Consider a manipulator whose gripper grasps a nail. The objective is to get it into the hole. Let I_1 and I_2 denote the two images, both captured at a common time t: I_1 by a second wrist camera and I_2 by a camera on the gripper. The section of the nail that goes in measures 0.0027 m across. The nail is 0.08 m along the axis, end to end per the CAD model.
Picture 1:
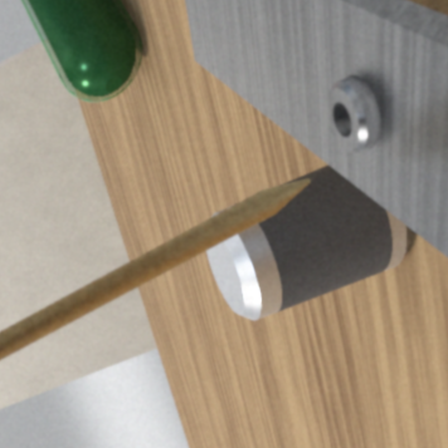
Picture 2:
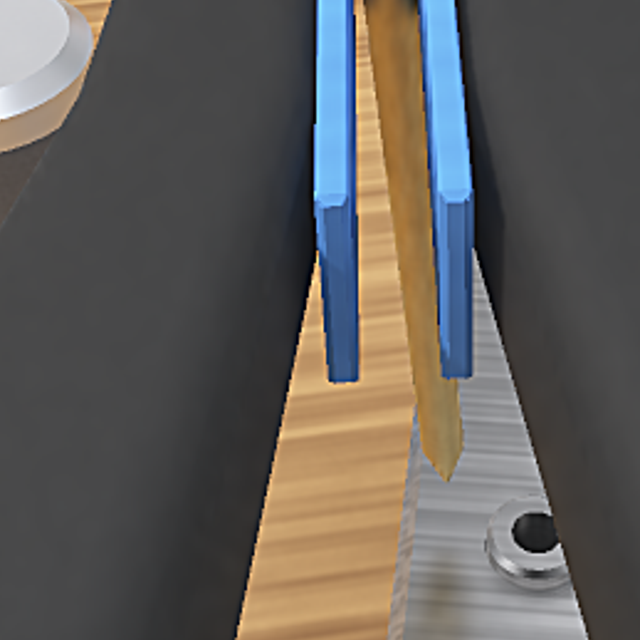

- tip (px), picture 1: (309, 180)
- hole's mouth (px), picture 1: (342, 120)
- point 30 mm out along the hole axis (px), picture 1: (23, 258)
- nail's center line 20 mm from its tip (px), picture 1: (117, 282)
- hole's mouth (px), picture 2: (536, 532)
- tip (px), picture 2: (446, 479)
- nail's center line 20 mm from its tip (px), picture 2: (424, 285)
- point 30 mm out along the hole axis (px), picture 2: (548, 182)
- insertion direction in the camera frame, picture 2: [0.04, 0.81, 0.59]
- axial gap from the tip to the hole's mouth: 2.3 mm
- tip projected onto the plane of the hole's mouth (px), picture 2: (447, 502)
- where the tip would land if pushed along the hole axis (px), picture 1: (333, 170)

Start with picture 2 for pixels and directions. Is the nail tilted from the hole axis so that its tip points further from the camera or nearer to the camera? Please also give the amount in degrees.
7° further

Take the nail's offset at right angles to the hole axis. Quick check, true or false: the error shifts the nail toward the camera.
False

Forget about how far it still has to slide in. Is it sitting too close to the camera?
No

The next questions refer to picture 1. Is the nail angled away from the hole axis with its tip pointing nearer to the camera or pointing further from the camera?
further
